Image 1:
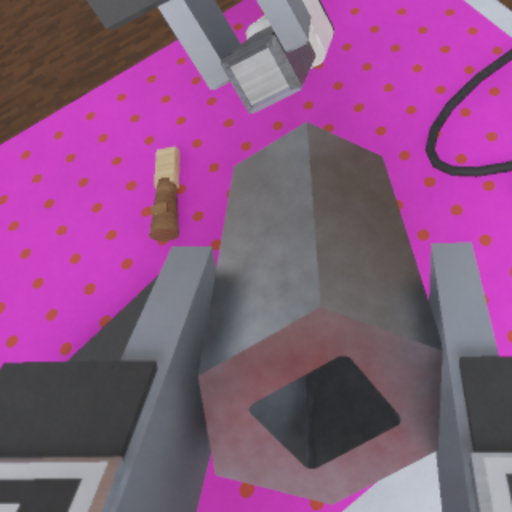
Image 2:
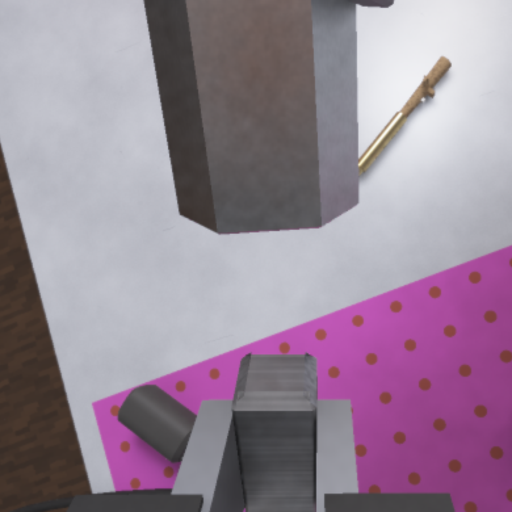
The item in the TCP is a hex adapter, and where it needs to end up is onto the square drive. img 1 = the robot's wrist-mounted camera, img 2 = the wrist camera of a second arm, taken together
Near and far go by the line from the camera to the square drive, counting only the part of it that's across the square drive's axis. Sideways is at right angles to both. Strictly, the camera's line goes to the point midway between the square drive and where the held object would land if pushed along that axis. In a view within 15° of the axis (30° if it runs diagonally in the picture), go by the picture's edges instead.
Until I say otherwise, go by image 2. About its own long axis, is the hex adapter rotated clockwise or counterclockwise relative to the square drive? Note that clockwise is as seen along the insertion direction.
counterclockwise
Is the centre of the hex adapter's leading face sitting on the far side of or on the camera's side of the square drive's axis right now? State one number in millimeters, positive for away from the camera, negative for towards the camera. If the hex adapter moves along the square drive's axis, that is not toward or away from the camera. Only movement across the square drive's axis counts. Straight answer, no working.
22
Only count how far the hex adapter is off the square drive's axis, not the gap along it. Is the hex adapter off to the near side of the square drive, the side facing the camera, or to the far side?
far
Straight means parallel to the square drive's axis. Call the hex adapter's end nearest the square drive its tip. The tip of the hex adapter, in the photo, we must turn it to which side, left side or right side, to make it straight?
left
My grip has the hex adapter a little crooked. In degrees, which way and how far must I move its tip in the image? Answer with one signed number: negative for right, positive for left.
2°
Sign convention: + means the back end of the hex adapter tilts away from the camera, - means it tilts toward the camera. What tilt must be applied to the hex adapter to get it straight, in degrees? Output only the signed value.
-9
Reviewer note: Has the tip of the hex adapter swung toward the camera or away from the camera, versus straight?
The tip has swung 9° toward the camera.
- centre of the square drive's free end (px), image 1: [259, 76]
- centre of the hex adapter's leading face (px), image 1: [311, 197]
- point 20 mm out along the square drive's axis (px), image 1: [240, 100]
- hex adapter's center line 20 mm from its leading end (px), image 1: [315, 261]
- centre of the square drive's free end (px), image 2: [276, 372]
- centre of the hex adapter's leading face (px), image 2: [270, 210]
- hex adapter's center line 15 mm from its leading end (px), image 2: [262, 116]
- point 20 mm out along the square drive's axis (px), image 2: [268, 257]
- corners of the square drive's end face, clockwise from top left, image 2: [246, 351], [310, 351], [309, 395], [237, 395]
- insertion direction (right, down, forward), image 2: [-0.01, 0.82, 0.57]
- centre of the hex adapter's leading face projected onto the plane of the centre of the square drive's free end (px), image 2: [275, 296]
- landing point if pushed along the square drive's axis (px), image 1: [318, 166]
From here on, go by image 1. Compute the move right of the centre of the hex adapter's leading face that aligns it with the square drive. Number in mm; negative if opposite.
-18
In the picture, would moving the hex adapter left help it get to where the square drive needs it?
Yes
